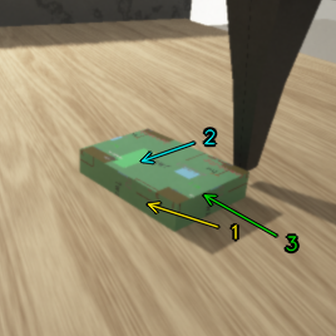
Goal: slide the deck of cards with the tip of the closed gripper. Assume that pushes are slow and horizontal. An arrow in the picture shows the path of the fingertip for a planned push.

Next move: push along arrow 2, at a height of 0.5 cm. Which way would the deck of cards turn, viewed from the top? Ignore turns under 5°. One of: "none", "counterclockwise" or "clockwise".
counterclockwise
